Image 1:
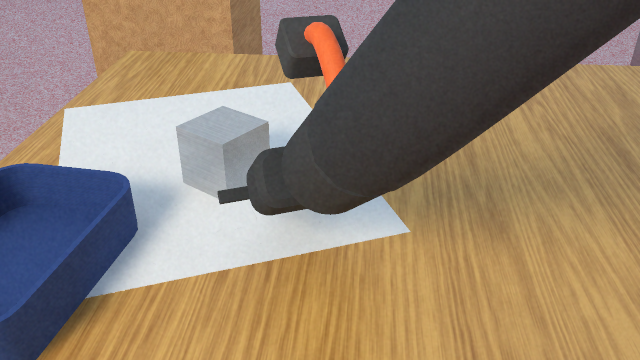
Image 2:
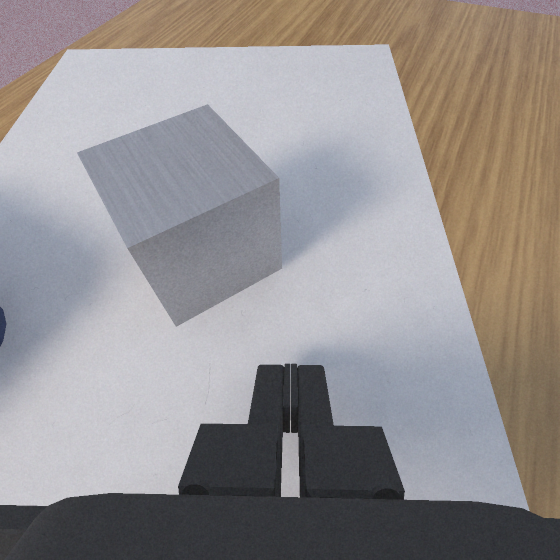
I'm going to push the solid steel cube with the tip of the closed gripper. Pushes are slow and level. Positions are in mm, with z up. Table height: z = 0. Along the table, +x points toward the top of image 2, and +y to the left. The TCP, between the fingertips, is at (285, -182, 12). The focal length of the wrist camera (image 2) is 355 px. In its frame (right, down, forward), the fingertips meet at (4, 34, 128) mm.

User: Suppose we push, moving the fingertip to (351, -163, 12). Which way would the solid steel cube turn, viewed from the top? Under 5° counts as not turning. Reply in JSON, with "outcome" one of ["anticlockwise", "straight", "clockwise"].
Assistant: {"outcome": "anticlockwise"}
